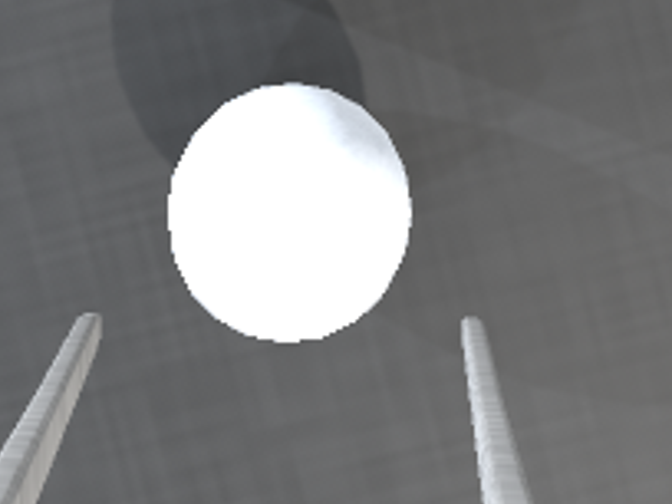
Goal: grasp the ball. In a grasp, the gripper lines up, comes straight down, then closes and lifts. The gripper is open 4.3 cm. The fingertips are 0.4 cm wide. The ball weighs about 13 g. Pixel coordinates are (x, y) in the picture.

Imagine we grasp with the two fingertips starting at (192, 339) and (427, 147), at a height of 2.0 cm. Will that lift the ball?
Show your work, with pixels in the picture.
Way in: clear.
The fingers overlap it by 1.4 cm from their tips.
Width at the pads: 3.2 cm
Once gripped, the pads press on it about 15° from head-on.
Weight: about 13 g
Center of mass: (290, 209), 0.5 cm horizontally from the middle of where it's gripped
The pads can hold that.
Answer: Yes
